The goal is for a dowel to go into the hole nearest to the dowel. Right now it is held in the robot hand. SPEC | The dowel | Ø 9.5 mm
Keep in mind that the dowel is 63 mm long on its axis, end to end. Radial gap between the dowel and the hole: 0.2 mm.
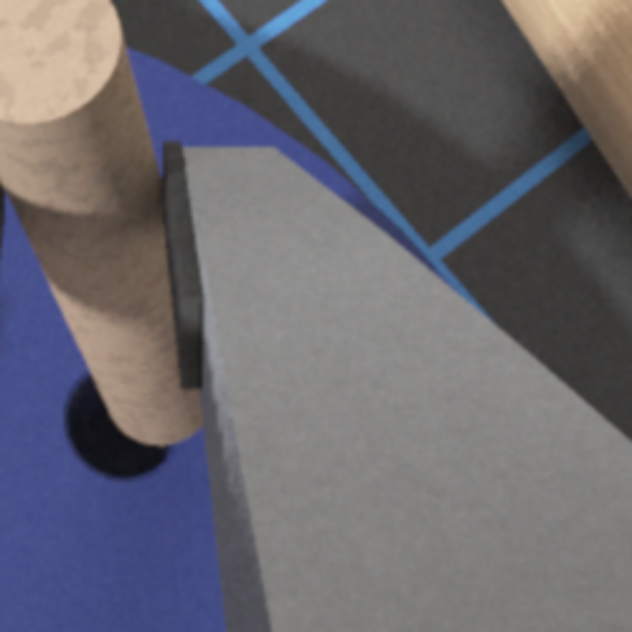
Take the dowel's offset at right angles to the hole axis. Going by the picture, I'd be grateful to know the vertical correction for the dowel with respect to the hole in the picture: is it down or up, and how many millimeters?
Down, 0.8 mm

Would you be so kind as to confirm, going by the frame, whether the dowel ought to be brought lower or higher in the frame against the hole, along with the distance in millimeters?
Lower, 0.8 mm

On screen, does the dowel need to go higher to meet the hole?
No

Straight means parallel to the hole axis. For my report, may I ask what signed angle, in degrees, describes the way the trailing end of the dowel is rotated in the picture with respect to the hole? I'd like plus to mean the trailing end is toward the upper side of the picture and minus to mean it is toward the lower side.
+3.1°

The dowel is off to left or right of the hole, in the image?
Right

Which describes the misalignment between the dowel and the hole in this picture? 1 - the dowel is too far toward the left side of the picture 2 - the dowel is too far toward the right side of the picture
2

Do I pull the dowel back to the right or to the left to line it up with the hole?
left

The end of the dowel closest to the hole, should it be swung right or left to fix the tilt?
It should be swung left.

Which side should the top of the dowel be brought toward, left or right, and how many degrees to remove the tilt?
Right, 13.3°
